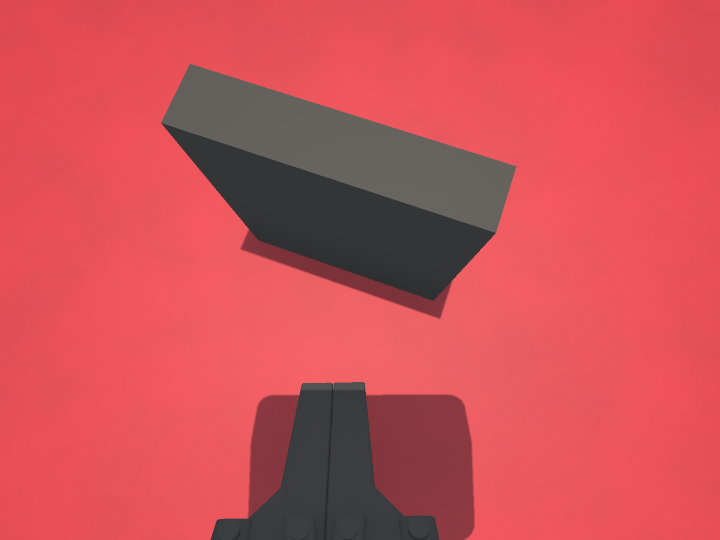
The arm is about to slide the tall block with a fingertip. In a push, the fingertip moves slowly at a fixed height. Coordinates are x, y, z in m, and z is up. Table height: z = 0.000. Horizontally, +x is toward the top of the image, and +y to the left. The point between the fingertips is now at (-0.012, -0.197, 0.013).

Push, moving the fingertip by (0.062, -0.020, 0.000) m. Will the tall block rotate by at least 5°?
Yes.

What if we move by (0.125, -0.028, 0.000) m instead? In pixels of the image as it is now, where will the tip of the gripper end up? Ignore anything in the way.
(418, 25)

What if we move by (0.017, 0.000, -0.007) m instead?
(336, 336)

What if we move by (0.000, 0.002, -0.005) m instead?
(328, 392)
